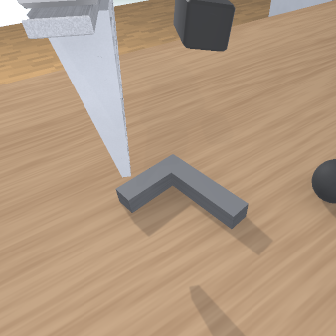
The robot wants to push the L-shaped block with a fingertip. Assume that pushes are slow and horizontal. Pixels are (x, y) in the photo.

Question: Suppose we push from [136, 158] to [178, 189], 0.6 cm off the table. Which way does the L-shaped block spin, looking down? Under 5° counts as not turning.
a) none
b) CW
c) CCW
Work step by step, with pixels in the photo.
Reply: In the photo, it goes mostly right.
The center of mass is at [181, 187].
The push's line passes through the center of mass.
Pushing right, through the center of mass, slides it with almost no turn.
Answer: a
